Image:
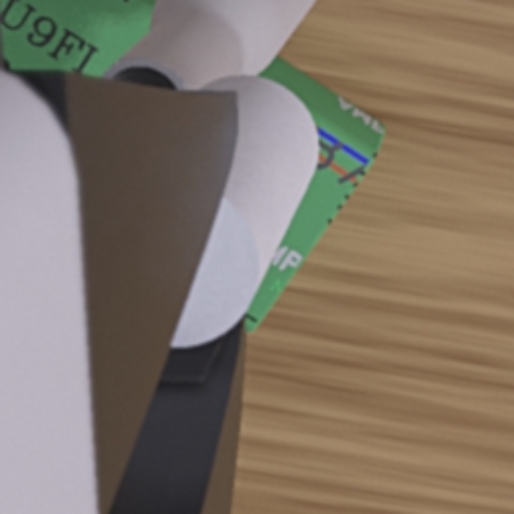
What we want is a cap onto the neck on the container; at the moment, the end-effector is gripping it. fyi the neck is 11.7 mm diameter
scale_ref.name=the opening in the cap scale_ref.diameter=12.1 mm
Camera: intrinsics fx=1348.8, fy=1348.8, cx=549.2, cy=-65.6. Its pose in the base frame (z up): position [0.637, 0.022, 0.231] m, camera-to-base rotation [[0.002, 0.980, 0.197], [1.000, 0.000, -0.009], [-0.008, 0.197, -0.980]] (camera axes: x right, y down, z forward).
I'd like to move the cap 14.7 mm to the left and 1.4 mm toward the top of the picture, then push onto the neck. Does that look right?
Yes. It's already straight, so go ahead.
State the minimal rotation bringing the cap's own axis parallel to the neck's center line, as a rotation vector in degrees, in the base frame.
[0, 0, 0]
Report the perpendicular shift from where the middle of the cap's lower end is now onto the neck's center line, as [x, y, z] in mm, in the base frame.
[-1.4, -14.7, 0.0]
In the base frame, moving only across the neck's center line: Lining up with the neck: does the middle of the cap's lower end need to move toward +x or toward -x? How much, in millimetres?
1.4 mm -x
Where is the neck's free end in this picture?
[141, 104]
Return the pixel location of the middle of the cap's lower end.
[246, 144]
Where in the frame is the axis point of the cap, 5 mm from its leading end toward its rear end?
[235, 160]
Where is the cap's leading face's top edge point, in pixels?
[242, 74]
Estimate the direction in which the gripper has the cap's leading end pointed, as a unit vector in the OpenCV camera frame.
[0.01, -0.20, 0.98]
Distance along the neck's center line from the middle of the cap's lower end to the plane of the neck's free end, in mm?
9.9 mm
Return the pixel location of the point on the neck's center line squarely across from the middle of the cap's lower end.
[115, 132]
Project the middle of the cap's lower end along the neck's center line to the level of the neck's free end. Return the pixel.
[264, 115]
